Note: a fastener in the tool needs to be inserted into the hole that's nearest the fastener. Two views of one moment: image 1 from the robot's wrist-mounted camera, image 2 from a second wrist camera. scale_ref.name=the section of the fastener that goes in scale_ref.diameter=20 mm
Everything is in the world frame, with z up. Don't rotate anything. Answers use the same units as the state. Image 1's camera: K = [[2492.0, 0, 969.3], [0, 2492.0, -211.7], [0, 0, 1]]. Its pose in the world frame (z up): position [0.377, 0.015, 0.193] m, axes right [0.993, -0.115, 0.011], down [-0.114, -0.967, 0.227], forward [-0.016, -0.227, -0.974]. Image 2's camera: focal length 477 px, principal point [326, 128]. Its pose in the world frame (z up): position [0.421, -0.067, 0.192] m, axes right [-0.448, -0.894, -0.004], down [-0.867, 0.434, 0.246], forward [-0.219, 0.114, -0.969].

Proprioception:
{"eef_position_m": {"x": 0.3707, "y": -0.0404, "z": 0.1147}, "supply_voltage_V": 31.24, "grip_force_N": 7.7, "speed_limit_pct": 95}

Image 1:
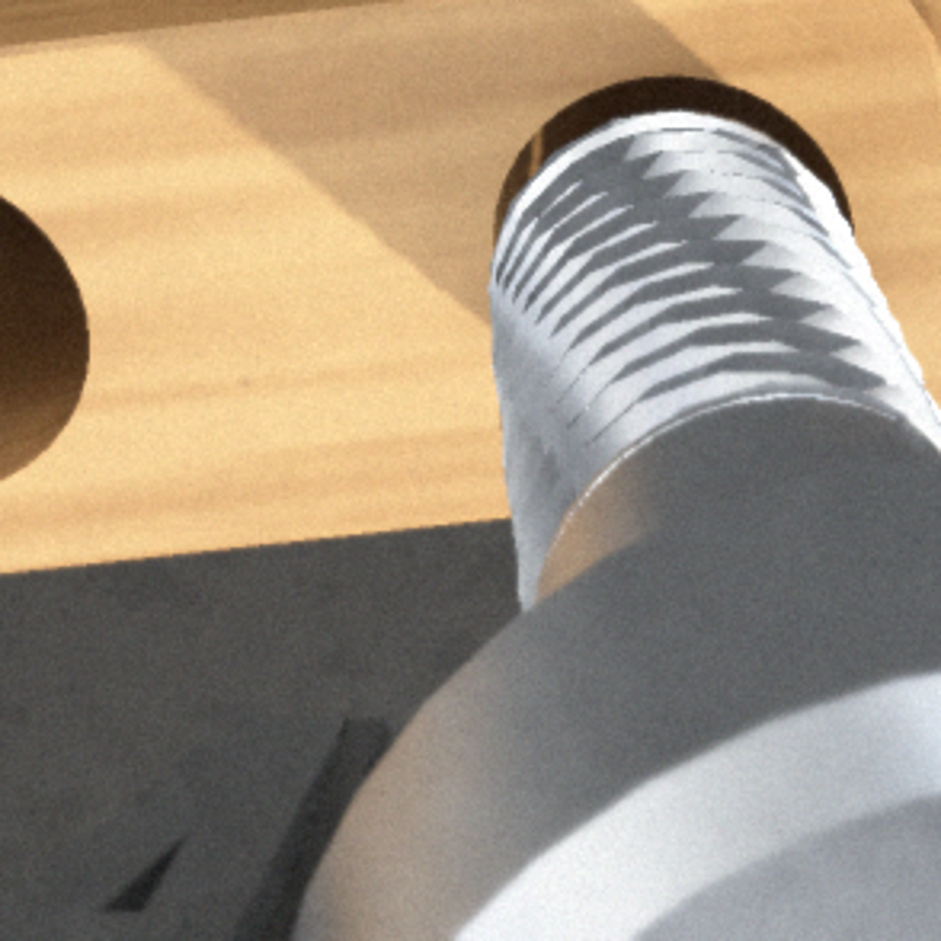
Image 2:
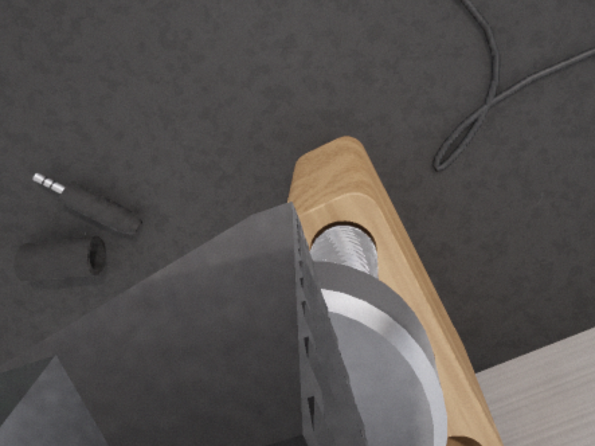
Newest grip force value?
7.7 N

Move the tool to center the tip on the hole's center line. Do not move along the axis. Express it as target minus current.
{"x": 0.0000, "y": 0.0002, "z": 0.0000}
